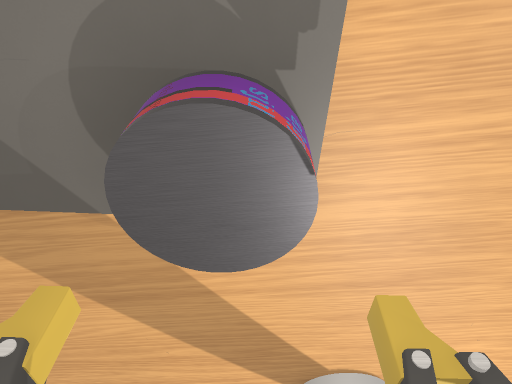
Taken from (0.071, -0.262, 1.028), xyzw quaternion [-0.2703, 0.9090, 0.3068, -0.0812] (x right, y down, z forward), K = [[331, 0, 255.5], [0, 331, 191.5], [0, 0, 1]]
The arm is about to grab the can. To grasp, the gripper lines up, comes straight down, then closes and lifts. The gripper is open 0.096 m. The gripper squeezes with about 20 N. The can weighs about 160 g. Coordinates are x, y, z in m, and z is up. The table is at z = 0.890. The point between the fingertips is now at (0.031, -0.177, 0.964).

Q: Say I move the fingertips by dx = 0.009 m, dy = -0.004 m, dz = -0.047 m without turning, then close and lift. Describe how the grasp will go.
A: It's held firmly, and lifts cleanly.

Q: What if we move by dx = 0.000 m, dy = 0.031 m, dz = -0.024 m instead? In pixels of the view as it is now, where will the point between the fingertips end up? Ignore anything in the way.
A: (193, 290)

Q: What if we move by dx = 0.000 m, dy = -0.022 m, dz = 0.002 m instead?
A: (259, 270)

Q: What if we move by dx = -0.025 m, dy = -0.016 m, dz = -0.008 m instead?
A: (312, 285)

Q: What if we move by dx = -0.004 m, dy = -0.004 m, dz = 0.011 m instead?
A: (237, 332)

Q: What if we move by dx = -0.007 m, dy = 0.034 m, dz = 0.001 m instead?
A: (195, 354)
